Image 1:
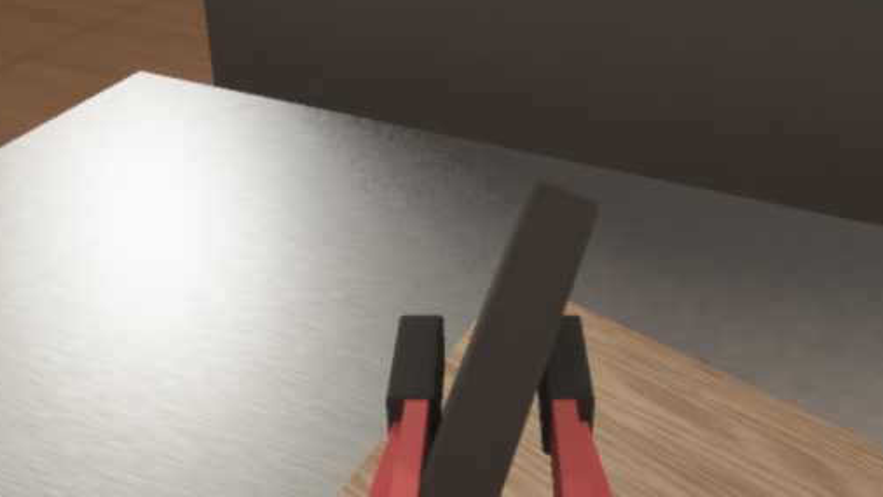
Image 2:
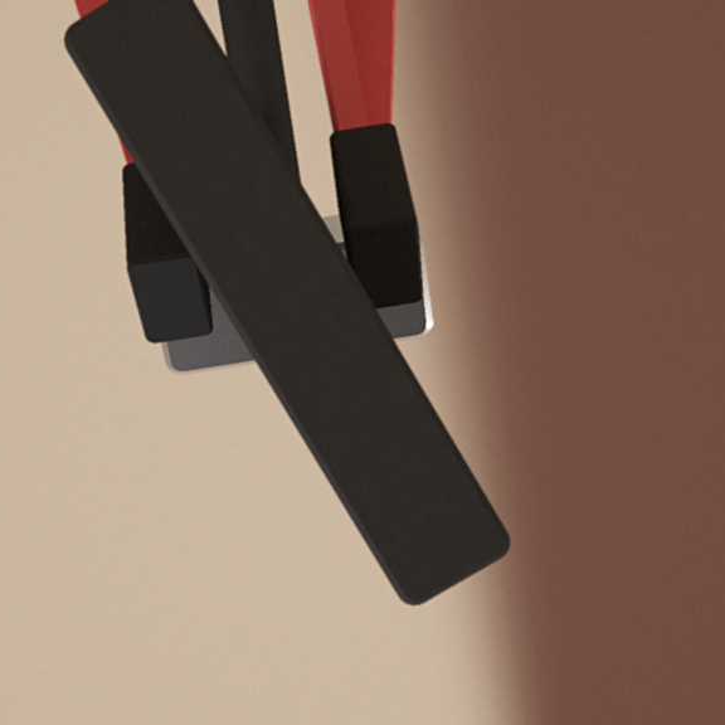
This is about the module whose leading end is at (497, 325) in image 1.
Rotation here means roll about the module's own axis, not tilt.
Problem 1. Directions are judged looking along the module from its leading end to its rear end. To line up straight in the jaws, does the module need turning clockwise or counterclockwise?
clockwise
